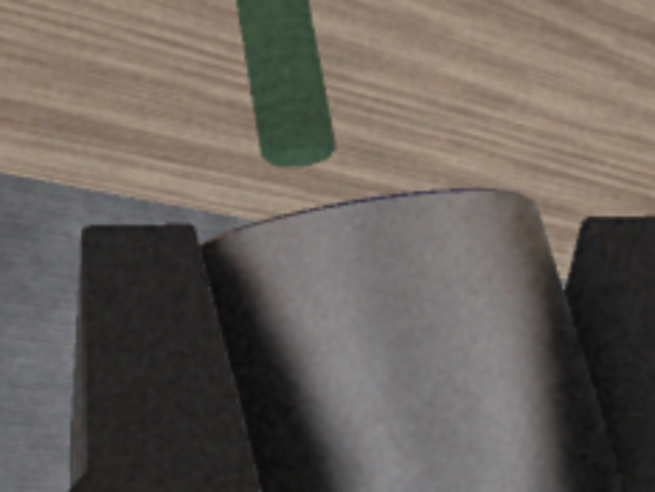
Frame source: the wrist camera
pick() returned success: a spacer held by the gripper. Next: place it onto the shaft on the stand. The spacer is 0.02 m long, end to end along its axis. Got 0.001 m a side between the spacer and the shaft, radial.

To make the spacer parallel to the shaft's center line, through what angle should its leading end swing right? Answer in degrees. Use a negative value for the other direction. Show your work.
Leading end at (348, 237)
10 mm back along its center line: (382, 372)
If it were straight, that would be at (374, 372)
The difference has a component of 8.0 px right
At about 13.87 px/mm, that's 8.0 / 13.87 = 0.6 mm
Its back end leans asin(0.6 / 10) = 3° that way, so its leading end points left
Answer: +3

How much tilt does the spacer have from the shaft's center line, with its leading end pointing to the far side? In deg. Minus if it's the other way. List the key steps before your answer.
Leading end at (348, 237)
10 mm back along its center line: (382, 372)
If it were straight, that would be at (374, 372)
The difference has a component of 1.6 px to the far side
At about 2.36 px/mm, that's 1.6 / 2.36 = 0.7 mm
Its back end leans asin(0.7 / 10) = 4° that way, so its leading end points to the near side
Answer: -4

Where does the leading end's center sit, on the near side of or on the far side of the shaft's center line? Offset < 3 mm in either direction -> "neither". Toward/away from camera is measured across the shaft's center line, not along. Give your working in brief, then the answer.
Leading end at (348, 237), shaft at (299, 158)
Gap along the axis ≈ 9.9 mm
Pushed straight on, it lands at (325, 114)
Its miss has a component of 39.5 px to the near side
Scale that way ≈ 3.7 px/mm
Offset = 39.5 / 3.7 = 10.7 mm
Answer: near side

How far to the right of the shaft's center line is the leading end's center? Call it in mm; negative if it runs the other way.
+2.8

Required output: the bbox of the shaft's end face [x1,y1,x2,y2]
[269, 148, 330, 167]

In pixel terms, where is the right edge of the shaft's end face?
(330, 154)

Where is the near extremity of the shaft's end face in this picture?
(297, 148)
